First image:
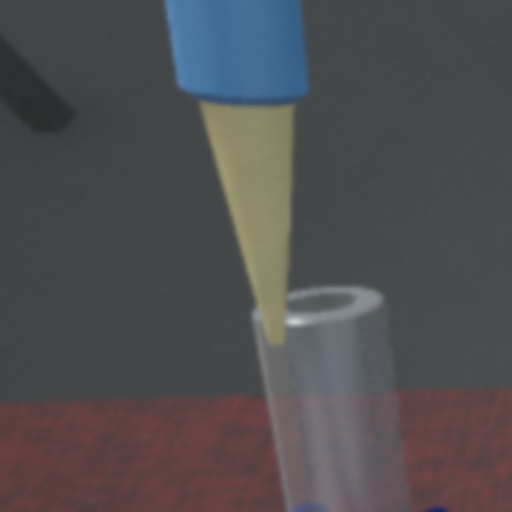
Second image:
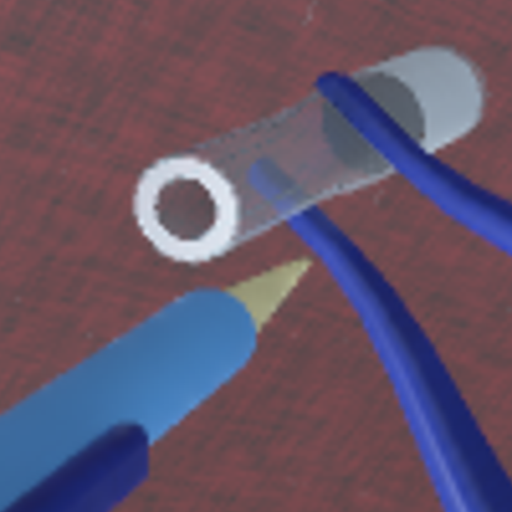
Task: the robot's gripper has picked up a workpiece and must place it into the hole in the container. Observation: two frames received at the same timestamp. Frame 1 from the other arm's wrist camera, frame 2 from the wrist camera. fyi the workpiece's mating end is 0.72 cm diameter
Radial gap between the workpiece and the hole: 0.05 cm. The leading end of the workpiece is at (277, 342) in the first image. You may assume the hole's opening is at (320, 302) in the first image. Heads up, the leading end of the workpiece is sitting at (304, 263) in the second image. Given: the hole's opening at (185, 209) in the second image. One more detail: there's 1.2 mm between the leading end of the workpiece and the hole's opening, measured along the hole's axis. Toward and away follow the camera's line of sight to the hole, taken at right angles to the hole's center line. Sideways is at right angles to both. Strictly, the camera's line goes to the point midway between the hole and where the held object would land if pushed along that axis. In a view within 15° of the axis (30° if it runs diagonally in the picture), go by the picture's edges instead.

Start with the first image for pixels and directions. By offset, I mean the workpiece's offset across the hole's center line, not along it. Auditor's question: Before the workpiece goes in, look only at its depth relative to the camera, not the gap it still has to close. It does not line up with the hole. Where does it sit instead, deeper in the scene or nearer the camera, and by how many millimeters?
Nearer the camera, 16.2 mm
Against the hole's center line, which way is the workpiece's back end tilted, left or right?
Right
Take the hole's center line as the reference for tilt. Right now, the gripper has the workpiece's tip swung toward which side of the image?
Left
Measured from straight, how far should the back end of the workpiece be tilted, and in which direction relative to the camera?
6.6°, away from the camera
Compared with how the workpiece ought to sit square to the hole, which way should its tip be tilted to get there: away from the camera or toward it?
Toward it
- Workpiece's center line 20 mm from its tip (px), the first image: (254, 153)
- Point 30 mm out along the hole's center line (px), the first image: (283, 53)
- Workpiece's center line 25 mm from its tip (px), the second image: (214, 330)
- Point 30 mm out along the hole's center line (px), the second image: (16, 286)
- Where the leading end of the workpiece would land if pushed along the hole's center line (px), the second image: (308, 260)
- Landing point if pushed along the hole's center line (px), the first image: (279, 352)
